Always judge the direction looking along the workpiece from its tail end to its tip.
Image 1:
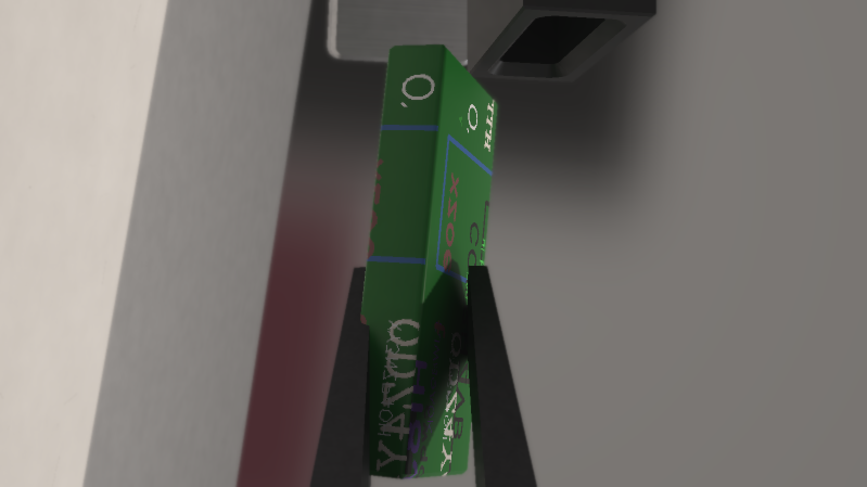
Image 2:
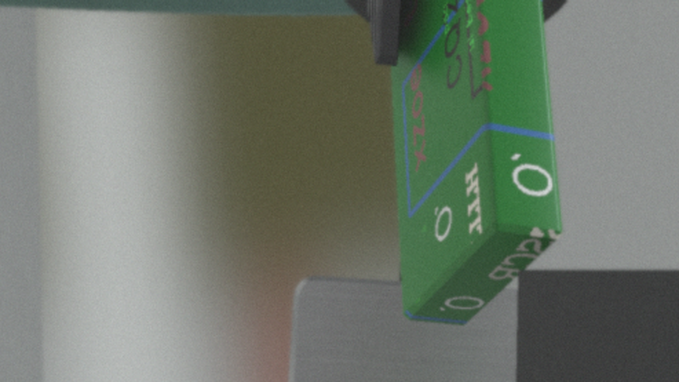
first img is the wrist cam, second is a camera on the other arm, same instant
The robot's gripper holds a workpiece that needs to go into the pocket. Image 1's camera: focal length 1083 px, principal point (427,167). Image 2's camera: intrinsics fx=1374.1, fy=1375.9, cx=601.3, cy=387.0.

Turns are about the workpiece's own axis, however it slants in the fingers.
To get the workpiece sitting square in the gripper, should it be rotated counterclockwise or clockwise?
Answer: Clockwise
